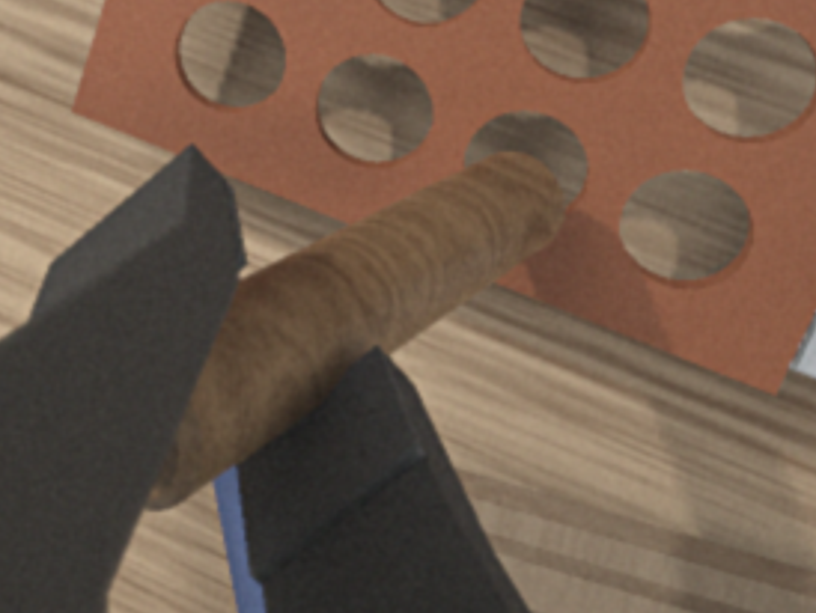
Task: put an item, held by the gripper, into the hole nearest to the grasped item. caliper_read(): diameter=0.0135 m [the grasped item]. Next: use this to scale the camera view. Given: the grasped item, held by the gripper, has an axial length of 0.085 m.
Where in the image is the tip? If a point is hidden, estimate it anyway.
(518, 199)
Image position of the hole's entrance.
(525, 169)
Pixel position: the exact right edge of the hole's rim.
(589, 170)
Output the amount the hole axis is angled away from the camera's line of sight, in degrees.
17°
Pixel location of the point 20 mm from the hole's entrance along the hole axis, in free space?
(527, 214)
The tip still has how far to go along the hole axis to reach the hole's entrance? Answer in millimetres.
10.8 mm
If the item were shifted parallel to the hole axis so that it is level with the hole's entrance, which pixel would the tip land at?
(517, 175)
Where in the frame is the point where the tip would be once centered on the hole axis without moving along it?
(526, 192)
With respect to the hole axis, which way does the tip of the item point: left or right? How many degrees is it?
Right, 21°
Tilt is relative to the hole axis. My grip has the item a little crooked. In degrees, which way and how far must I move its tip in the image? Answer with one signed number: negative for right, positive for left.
21°
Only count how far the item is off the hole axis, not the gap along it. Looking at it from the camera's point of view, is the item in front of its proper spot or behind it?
behind
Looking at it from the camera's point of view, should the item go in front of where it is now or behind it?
front
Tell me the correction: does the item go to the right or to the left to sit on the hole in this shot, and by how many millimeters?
To the right, 1.0 millimeters
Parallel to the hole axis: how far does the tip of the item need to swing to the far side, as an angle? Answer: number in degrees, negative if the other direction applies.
-4
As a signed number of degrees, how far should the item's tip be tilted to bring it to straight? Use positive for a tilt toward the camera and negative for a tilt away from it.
+4°
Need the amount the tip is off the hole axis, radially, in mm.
1.4 mm
